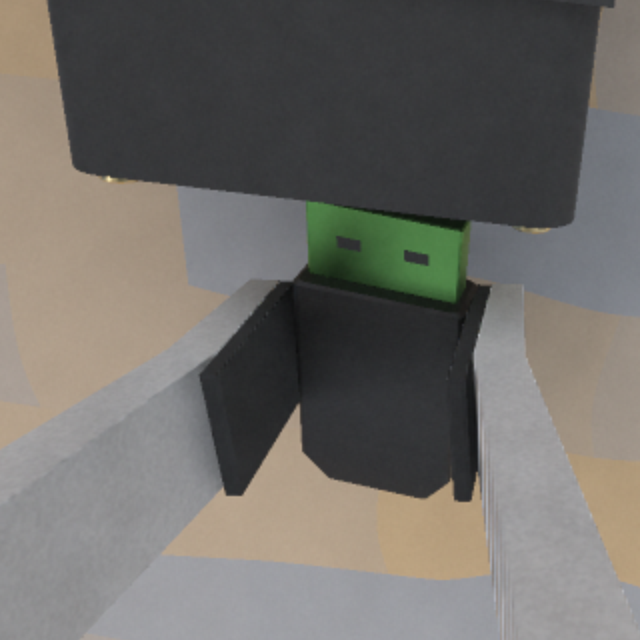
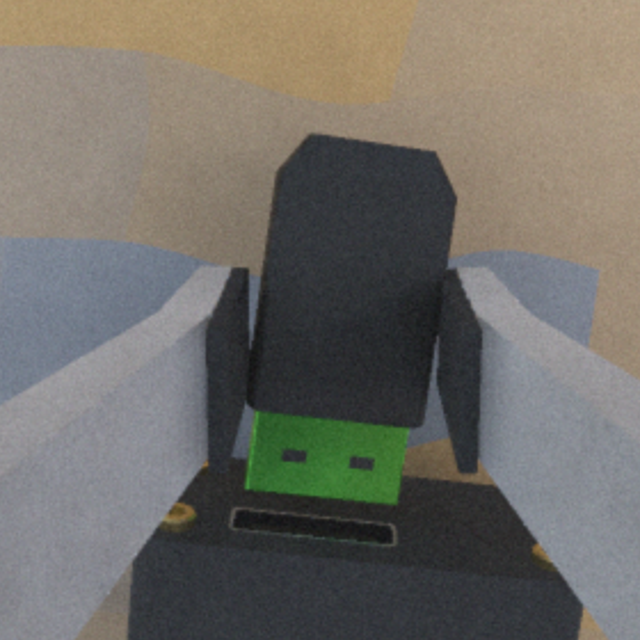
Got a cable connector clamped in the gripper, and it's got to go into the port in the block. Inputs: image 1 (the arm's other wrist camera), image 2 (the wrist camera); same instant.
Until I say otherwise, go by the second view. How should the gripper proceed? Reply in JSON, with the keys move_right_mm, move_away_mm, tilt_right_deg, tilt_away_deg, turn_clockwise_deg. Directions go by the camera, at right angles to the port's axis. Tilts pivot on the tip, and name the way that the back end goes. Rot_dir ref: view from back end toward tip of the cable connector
{"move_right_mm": -0.4, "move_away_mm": -4.1, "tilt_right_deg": -2, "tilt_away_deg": -9, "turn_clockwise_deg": 7}
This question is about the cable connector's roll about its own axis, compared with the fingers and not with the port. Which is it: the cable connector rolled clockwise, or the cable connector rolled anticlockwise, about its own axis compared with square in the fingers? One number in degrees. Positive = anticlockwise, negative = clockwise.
8
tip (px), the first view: [389, 206]
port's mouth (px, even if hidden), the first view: [387, 190]
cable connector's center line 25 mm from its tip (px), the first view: [386, 353]
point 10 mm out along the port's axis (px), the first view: [386, 262]
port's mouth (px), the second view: [313, 526]
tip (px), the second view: [320, 492]
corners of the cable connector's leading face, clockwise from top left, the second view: [243, 479], [391, 494], [398, 506], [245, 490]
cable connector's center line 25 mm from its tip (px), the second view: [345, 322]
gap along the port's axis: 3.4 mm
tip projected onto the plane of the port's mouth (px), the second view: [318, 514]
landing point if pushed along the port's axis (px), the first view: [390, 182]
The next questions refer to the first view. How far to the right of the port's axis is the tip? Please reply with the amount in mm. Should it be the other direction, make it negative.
0.3
